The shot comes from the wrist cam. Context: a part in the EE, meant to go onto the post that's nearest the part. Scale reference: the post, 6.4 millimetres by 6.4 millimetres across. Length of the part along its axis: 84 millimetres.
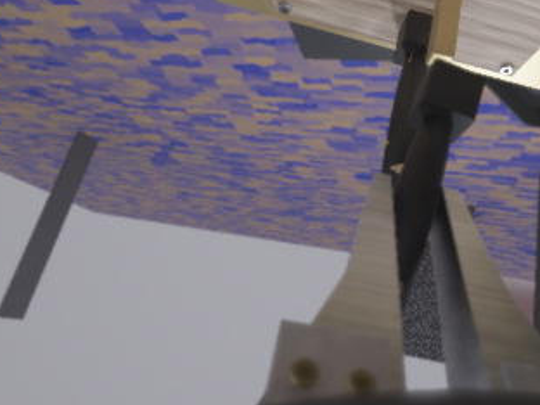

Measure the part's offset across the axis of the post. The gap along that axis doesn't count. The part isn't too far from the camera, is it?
No, it isn't.
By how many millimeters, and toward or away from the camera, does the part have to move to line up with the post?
1.4 mm away from the camera.
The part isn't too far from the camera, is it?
No, it isn't.
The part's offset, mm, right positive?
3.9 mm
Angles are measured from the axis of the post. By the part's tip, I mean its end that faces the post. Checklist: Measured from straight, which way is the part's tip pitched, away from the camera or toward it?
The tip is pitched 3° away from the camera.
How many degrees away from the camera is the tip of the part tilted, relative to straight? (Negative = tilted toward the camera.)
3°
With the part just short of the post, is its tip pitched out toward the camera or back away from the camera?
Back away from the camera
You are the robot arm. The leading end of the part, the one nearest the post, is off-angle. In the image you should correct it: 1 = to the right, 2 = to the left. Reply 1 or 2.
2
